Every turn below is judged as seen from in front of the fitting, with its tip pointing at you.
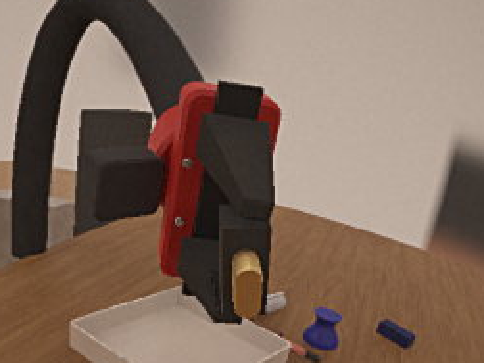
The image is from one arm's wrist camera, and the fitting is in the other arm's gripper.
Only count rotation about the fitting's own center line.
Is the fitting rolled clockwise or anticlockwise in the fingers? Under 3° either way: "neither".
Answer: anticlockwise
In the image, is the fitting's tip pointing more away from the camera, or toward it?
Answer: toward
